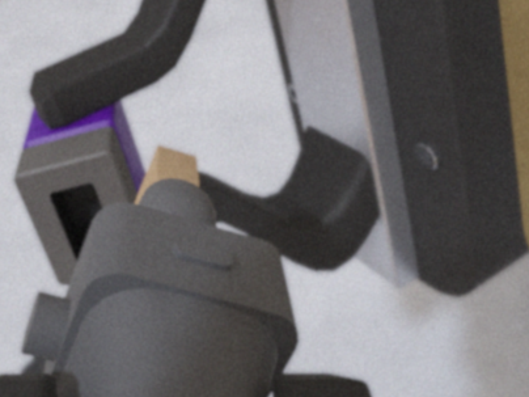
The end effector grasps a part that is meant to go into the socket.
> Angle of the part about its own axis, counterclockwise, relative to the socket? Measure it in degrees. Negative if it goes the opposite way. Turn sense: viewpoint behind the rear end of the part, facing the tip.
-35
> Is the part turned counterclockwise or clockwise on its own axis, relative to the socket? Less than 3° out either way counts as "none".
Clockwise
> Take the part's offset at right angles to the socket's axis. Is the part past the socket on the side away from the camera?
No
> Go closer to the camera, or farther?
Farther.
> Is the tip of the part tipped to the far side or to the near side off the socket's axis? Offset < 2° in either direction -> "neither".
neither
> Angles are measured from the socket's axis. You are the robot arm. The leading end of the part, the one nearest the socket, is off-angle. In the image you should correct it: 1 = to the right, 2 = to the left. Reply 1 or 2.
2
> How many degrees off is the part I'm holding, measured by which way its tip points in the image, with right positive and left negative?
2°
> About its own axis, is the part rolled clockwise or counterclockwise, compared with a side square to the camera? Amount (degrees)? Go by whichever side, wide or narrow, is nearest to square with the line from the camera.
19° clockwise
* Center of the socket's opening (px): (84, 222)
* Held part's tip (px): (162, 183)
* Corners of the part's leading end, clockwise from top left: (157, 144), (195, 155), (167, 220), (131, 210)
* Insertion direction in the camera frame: [-0.04, -0.42, 0.91]
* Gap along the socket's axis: 8.0 mm
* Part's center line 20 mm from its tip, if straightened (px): (169, 289)
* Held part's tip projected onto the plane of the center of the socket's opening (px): (160, 152)
